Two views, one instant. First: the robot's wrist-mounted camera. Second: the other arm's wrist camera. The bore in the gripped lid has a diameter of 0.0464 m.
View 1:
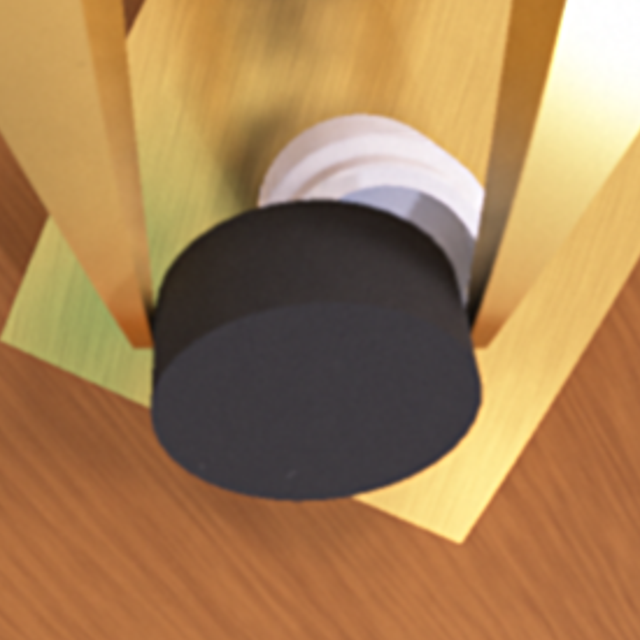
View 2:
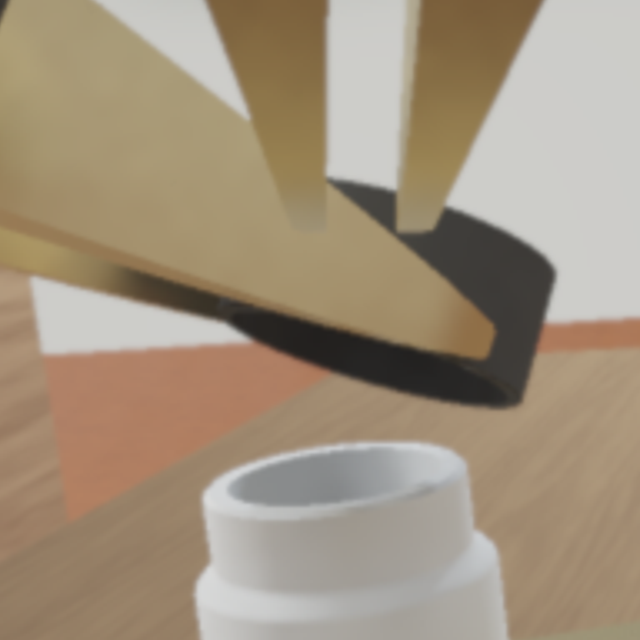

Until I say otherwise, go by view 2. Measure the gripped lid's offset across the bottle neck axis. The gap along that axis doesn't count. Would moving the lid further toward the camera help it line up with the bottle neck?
No
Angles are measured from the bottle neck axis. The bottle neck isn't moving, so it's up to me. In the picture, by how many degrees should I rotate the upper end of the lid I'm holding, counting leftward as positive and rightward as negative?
24°
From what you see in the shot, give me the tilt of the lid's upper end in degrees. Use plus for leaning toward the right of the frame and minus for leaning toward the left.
24°
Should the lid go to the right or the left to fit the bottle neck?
It should go to the left.
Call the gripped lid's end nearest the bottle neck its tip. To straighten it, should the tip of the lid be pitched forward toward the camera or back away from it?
The tip should be pitched back away from the camera.
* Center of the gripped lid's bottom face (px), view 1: (308, 313)
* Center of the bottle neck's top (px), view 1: (387, 280)
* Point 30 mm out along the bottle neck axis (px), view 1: (407, 330)
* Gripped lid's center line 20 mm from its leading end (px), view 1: (317, 409)
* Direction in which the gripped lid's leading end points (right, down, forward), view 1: [-0.05, -0.79, 0.61]
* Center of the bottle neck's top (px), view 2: (333, 475)
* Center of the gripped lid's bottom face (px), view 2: (368, 360)
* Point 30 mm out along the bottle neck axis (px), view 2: (311, 303)
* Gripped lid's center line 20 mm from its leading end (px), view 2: (402, 244)
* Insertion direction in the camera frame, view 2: [0.13, 0.98, 0.13]
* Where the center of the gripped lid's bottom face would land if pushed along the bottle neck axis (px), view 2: (384, 488)
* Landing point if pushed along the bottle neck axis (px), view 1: (305, 279)
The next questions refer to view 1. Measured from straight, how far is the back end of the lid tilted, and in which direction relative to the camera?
30°, away from the camera
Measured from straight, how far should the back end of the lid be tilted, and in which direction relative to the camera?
30°, toward the camera
